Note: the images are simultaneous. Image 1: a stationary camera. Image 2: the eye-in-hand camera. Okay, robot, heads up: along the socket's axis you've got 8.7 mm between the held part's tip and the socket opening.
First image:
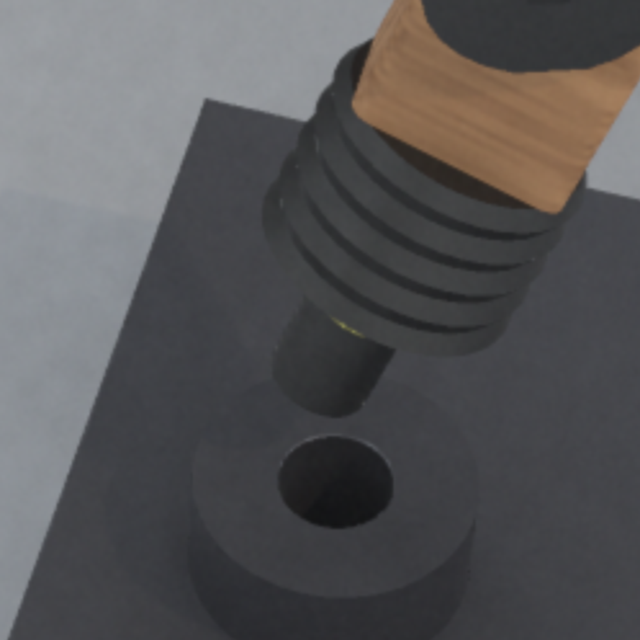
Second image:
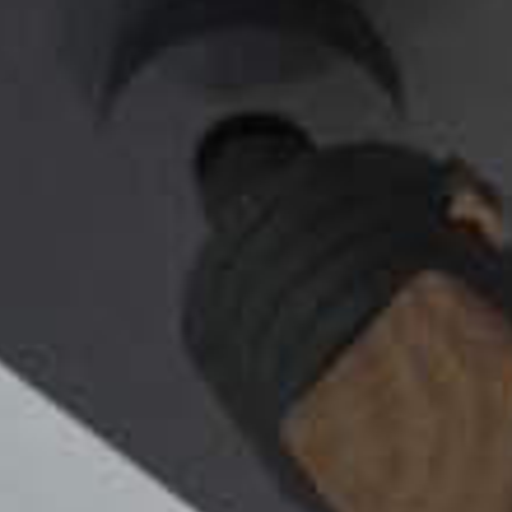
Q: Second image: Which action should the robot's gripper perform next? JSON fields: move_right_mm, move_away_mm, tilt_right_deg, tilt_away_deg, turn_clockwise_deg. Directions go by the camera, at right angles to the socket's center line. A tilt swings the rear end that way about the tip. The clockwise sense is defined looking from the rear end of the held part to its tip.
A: {"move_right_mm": 0.3, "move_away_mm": 3.5, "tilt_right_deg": -23, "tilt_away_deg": -2, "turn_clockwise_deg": 0}
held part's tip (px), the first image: [316, 381]
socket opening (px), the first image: [336, 481]
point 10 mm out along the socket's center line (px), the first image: [343, 400]
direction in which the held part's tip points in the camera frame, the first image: [-0.41, 0.66, 0.62]
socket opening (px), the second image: [256, 166]
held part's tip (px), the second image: [252, 183]
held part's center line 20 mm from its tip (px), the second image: [381, 339]
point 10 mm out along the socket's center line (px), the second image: [256, 236]
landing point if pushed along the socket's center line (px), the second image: [252, 124]
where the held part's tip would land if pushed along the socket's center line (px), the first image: [310, 451]

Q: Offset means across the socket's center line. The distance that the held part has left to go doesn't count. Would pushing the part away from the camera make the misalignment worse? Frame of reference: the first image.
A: Yes

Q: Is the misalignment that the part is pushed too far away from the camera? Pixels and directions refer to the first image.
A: Yes

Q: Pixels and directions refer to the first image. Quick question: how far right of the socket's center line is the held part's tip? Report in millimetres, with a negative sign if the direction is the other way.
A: -2.2

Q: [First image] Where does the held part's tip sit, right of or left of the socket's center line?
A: left
